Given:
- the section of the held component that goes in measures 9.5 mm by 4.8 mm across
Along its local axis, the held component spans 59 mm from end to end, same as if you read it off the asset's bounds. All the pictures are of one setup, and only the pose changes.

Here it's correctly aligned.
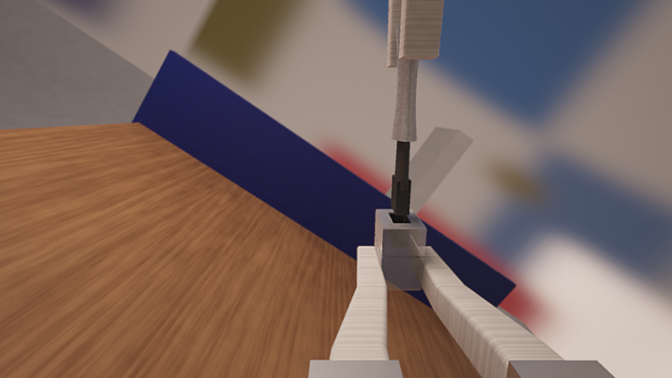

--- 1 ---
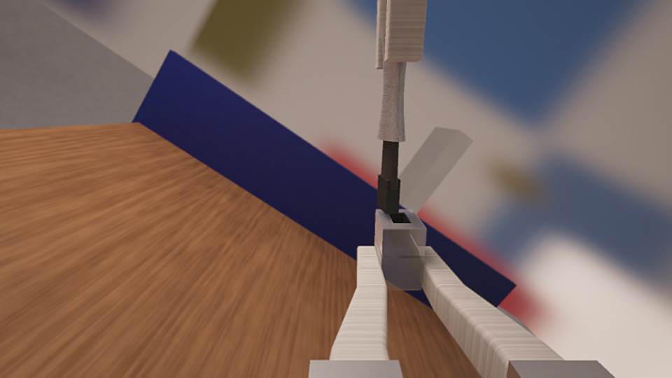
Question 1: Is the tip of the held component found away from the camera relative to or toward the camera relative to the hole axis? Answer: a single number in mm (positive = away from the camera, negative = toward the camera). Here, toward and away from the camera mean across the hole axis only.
1.5

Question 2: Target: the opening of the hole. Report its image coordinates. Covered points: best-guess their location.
[399, 217]

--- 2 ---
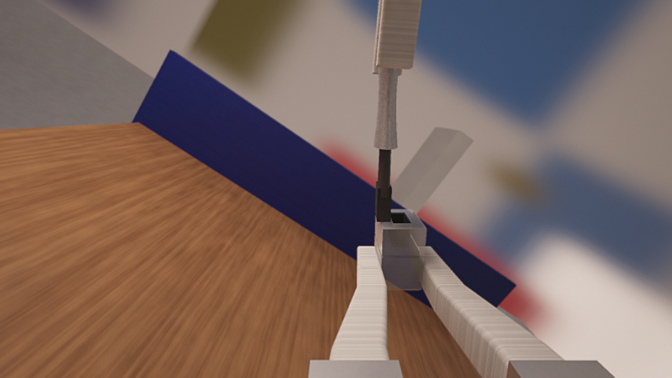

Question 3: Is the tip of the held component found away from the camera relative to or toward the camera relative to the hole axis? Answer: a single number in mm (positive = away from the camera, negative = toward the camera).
-1.1

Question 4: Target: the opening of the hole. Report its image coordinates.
[399, 217]

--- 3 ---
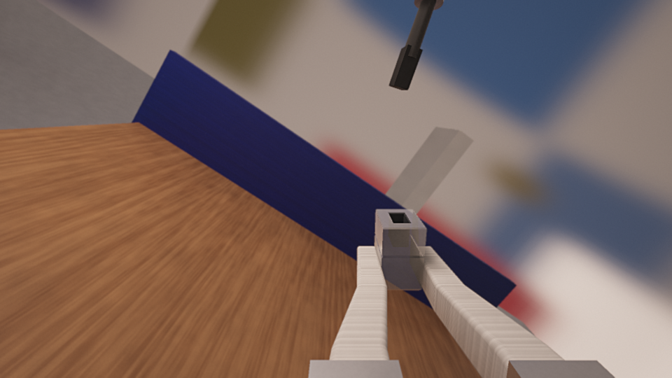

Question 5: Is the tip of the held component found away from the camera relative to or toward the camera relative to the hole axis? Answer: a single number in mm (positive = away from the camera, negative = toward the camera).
-0.6

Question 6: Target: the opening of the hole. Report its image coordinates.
[399, 217]

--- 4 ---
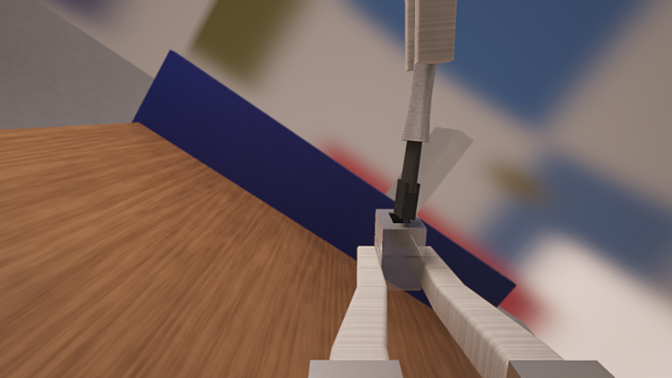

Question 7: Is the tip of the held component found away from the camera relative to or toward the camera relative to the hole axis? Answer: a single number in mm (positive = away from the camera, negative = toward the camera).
-4.5

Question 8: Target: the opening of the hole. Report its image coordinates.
[399, 217]

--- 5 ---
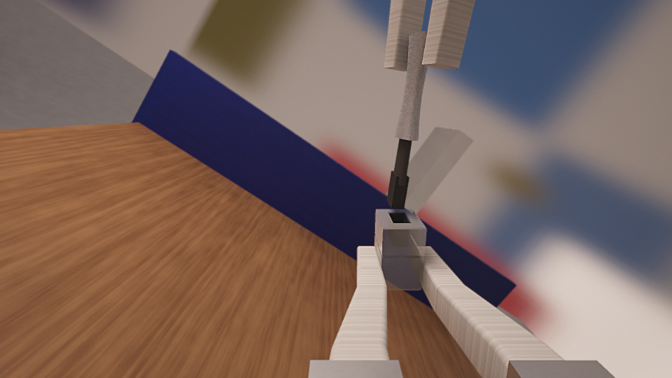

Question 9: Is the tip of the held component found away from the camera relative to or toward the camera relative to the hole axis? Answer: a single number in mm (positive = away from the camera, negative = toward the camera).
7.8

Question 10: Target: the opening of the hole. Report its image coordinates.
[399, 217]

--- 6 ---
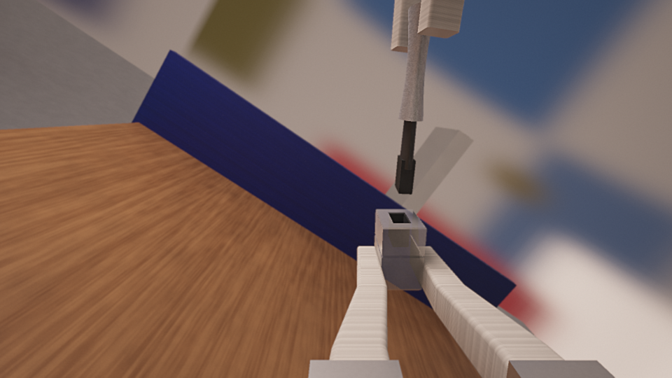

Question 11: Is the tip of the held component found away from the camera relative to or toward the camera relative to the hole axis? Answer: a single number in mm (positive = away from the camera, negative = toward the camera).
4.9

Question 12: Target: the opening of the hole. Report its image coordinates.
[399, 217]

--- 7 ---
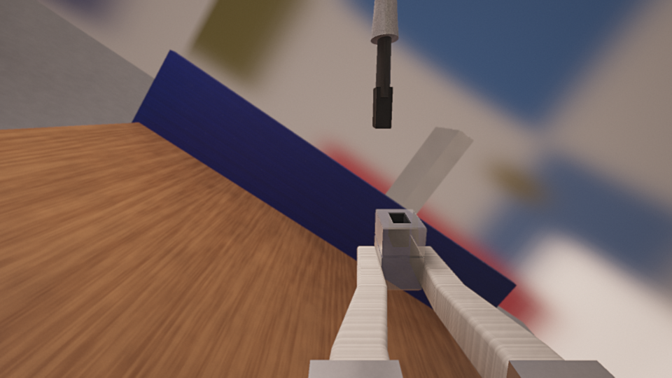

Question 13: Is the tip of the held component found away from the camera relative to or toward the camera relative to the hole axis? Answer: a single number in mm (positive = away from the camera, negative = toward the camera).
-6.9

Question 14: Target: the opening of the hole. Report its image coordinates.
[399, 217]
